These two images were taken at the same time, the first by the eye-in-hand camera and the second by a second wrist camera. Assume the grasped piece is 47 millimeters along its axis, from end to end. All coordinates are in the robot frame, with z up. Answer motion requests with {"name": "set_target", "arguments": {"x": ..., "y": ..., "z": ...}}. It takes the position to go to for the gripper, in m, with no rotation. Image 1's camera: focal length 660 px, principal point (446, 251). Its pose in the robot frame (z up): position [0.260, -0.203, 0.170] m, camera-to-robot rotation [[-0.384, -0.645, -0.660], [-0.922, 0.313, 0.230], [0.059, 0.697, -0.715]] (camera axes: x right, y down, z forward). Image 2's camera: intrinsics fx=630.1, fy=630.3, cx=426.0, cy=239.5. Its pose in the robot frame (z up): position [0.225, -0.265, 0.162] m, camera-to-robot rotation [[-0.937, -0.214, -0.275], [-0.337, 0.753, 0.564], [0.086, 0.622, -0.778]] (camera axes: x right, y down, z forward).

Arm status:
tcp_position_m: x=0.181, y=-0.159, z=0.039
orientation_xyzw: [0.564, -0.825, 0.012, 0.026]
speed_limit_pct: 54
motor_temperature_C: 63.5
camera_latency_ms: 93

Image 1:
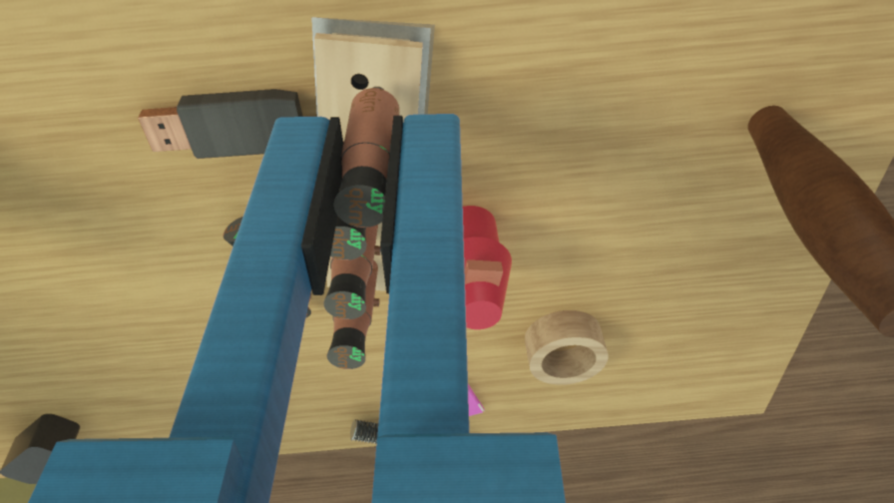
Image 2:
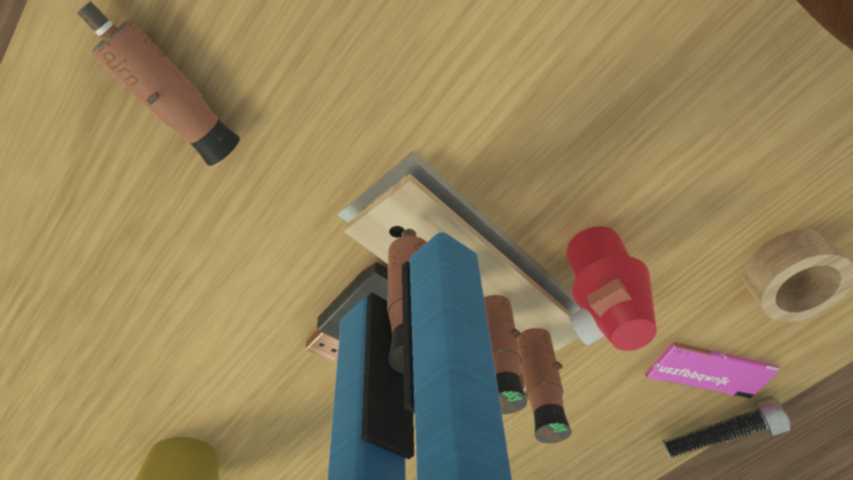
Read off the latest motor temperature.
63.5 C
